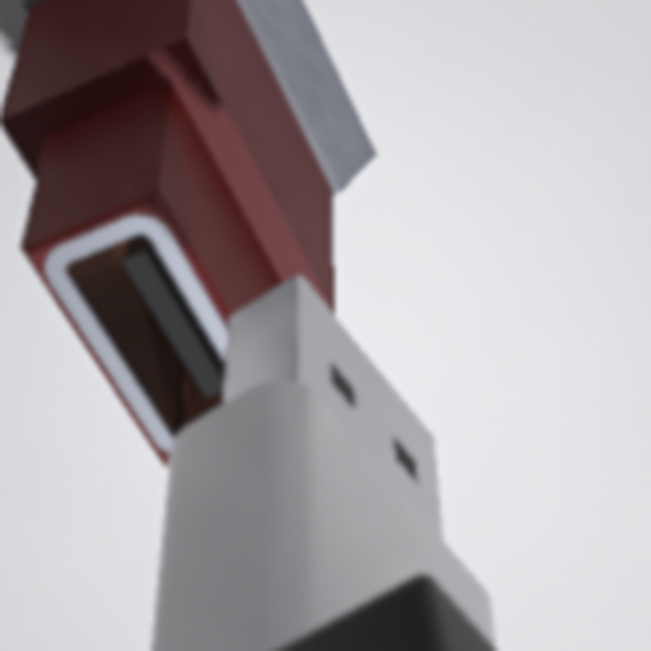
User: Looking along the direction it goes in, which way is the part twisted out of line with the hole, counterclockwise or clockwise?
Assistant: It's twisted 11° counterclockwise out of line.

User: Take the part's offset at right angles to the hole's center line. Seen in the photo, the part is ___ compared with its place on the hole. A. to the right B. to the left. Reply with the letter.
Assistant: A

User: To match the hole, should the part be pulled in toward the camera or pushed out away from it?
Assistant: Pushed out

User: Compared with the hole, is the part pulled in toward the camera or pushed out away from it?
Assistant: Pulled in

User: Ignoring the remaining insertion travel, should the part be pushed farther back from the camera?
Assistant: Yes.
